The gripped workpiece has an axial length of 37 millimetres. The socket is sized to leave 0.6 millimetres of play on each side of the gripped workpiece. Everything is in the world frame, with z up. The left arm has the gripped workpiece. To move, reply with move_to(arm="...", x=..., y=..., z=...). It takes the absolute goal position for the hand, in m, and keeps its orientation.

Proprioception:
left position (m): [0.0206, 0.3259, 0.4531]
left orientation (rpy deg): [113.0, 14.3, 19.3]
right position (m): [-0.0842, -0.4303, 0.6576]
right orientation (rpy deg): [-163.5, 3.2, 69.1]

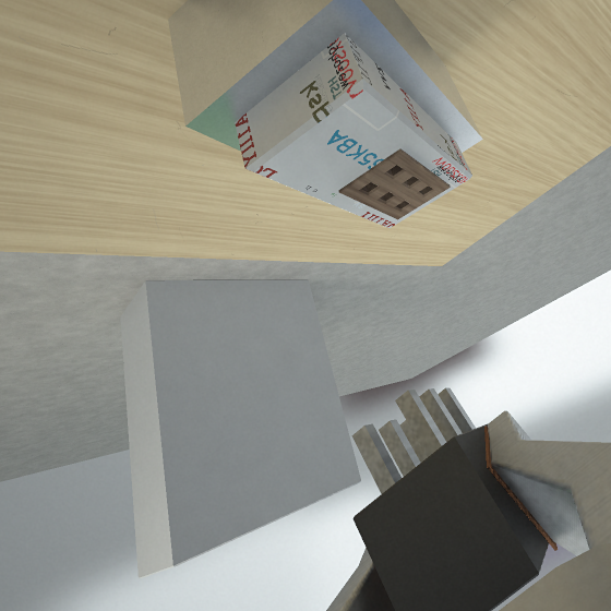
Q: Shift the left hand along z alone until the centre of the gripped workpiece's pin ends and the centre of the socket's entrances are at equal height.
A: move_to(arm="left", x=0.0206, y=0.3259, z=0.3742)
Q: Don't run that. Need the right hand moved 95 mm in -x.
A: move_to(arm="right", x=-0.1792, y=-0.4303, z=0.6576)
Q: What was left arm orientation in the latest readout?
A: [113.0, 14.3, 19.3]
